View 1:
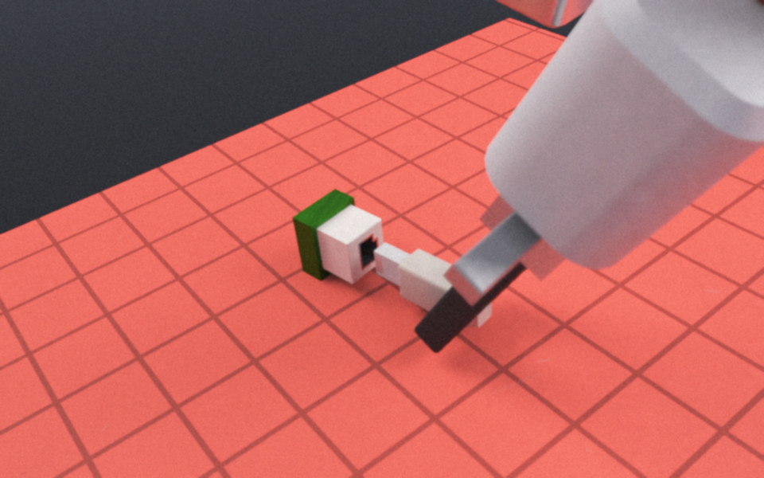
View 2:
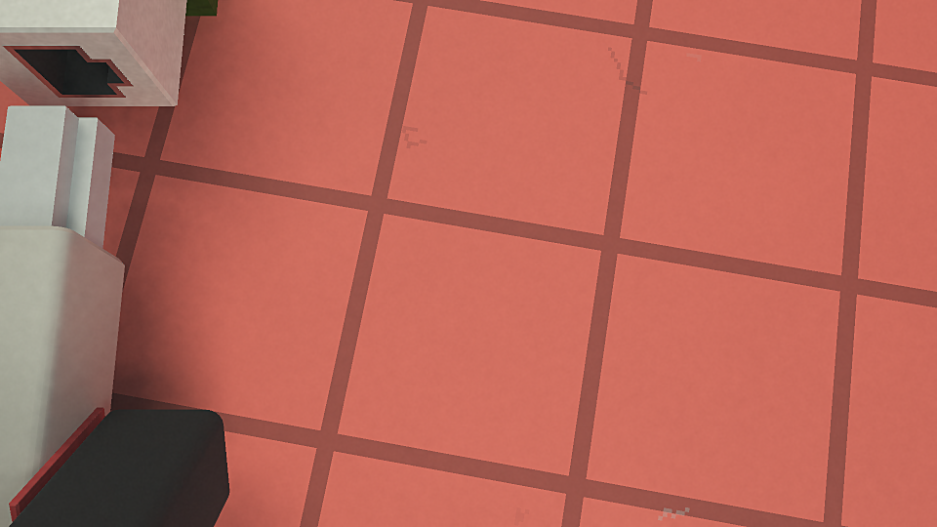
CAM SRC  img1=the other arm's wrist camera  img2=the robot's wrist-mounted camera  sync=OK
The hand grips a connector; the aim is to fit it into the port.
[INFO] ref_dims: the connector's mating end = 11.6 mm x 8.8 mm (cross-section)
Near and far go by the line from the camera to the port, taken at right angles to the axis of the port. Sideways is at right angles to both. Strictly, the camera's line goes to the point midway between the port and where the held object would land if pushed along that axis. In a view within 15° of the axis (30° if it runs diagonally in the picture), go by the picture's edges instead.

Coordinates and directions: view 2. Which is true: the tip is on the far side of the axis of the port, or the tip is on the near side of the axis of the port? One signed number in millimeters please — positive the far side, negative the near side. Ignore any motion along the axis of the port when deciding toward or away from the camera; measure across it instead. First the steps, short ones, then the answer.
View 2: tip at (61, 125), port at (68, 72)
View 1: tip at (380, 257), port at (367, 251)
Let g be the gap along the axis, d the offset away from view 2's camera, and s the offset to the right in view 2
s ≈ -0.1 mm
In view 2 it looks 6.3 mm out along the axis: 0.91 g + 0.41 d = 6.3
In view 1 it looks -0.2 mm across the axis (down is positive): 0.92 d - 0.38 s = -0.2
Solving: g = 7.0 mm, d = -0.3 mm
Answer: -0.3
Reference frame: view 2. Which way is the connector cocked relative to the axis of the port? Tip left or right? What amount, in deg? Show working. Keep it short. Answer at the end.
Tip at (61, 125)
30 mm back along its center line: (29, 375)
If it were straight, that would be at (29, 375)
The difference has a component of 0.3 px right
At about 10.03 px/mm, that's 0.3 / 10.03 = 0.0 mm
Its tail end leans asin(0.0 / 30) = 0° that way
Answer: 0 degrees
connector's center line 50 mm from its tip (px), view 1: (484, 310)
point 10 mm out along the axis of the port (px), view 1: (386, 261)
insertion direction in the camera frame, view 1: [-0.74, -0.36, 0.56]
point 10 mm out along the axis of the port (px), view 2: (58, 149)
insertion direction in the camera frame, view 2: [0.00, -0.97, 0.24]
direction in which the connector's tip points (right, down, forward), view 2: [0.00, -0.97, 0.24]
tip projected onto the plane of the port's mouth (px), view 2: (67, 72)
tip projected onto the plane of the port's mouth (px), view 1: (367, 251)
